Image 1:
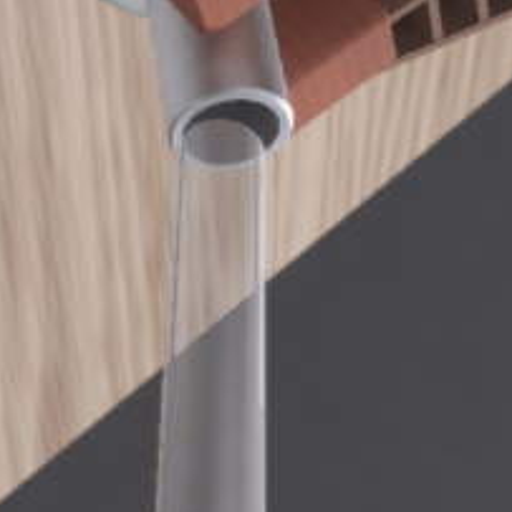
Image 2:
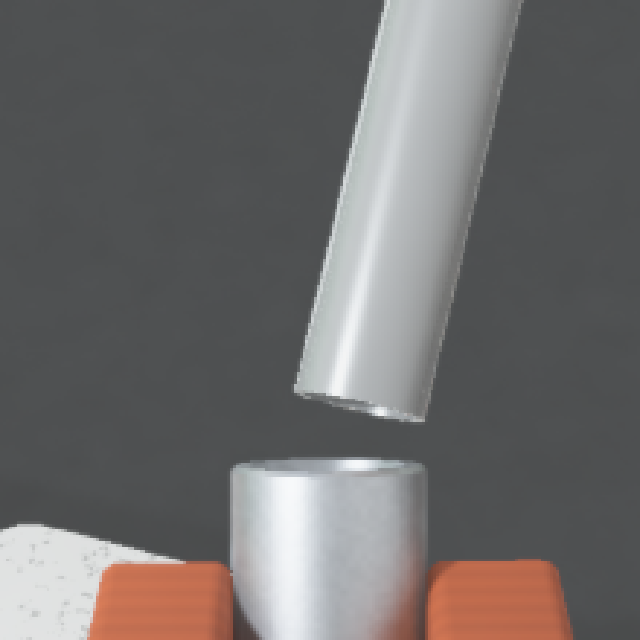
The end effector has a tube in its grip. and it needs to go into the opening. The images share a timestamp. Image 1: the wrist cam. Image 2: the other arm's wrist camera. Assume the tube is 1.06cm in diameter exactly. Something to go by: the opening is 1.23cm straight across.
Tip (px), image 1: (220, 154)
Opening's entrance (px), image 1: (231, 133)
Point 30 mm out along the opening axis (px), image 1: (271, 344)
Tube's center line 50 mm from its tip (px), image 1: (210, 494)
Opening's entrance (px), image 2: (328, 464)
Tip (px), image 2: (359, 406)
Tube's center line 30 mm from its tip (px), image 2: (444, 41)
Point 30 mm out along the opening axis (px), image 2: (325, 77)
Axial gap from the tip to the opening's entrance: 4.5 mm
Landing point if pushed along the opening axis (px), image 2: (359, 462)
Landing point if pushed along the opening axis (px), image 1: (214, 124)
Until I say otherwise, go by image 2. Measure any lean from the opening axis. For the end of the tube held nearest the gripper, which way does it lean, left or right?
right
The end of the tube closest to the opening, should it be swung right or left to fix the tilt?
It should be swung right.
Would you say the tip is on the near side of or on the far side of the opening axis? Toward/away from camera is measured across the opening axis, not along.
Far side
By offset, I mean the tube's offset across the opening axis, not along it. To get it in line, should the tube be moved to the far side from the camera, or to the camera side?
To the camera side, 1.6 mm.
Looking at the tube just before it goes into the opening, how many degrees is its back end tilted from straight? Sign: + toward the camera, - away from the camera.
-7°
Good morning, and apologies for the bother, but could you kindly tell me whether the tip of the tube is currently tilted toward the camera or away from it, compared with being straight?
Toward
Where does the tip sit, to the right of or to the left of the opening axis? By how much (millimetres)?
Right, 2.5 mm
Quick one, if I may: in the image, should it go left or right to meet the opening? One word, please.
left
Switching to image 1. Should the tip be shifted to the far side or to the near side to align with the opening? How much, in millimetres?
Far side, 2.3 mm
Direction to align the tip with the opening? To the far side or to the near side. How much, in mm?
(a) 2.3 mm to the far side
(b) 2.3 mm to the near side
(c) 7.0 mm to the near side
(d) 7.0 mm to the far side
a
